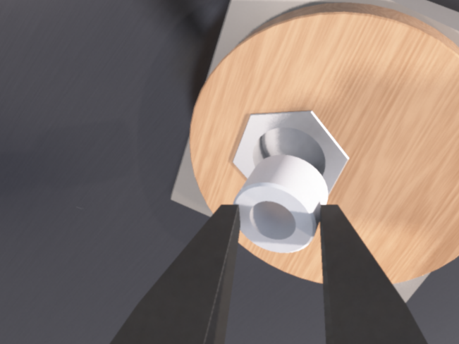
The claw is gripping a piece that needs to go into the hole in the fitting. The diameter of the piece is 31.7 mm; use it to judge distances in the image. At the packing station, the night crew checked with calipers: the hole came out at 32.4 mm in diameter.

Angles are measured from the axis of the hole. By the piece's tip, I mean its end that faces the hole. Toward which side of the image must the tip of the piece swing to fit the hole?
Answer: Left
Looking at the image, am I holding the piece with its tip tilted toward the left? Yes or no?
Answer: No
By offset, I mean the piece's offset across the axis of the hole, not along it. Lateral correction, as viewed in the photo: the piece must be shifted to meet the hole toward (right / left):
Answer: Left
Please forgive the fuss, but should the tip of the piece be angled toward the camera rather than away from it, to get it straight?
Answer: No
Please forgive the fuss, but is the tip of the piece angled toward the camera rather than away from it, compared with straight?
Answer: Yes
